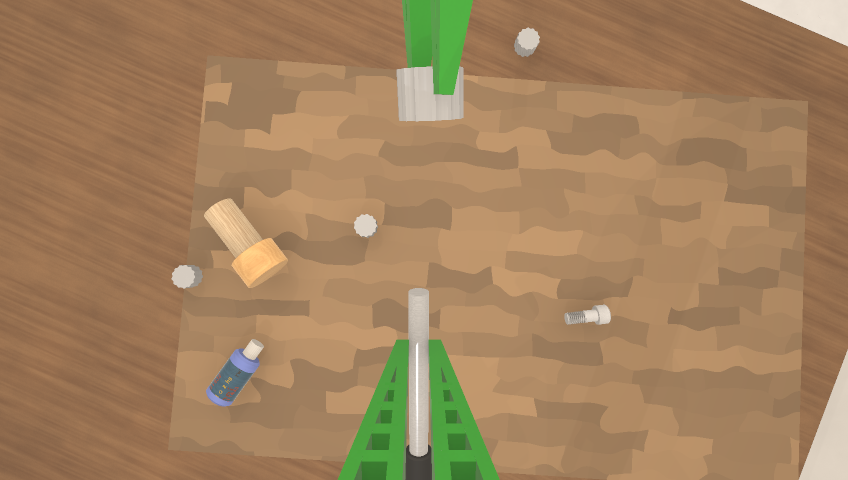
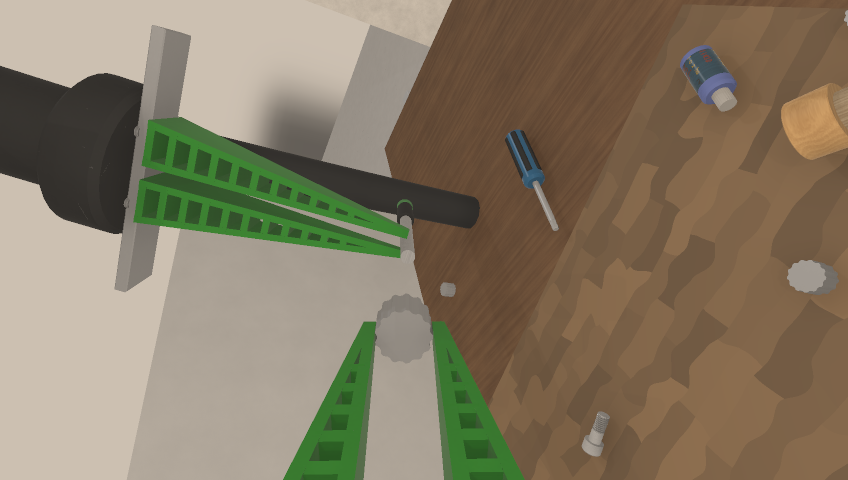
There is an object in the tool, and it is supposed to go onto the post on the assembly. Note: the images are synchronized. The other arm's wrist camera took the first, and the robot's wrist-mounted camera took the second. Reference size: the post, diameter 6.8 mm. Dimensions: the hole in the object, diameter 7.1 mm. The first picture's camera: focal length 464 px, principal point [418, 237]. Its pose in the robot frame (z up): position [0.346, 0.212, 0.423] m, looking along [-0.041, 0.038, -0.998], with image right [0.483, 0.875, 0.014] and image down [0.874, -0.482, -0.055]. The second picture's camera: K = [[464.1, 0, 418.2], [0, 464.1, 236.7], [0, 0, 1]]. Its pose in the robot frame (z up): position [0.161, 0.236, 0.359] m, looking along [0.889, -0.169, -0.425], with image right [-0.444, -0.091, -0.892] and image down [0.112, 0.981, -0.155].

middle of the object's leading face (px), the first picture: [431, 119]
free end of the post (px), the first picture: [418, 291]
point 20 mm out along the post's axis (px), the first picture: [418, 232]
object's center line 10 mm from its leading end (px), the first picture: [430, 83]
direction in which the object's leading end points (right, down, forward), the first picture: [0.04, 0.96, 0.29]
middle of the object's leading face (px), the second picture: [403, 318]
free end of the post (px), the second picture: [407, 257]
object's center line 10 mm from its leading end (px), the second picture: [403, 331]
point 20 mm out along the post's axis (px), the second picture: [408, 273]
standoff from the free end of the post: 55 mm
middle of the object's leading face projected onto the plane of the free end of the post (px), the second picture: [402, 263]
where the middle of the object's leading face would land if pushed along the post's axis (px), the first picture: [429, 293]
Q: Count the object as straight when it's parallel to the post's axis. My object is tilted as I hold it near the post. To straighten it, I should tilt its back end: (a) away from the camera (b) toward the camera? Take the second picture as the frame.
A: a
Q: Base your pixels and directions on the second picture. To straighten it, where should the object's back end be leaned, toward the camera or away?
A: It should be leaned away from the camera.
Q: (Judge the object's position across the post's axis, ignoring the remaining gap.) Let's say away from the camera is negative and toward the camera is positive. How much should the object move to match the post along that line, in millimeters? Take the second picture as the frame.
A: +3 mm
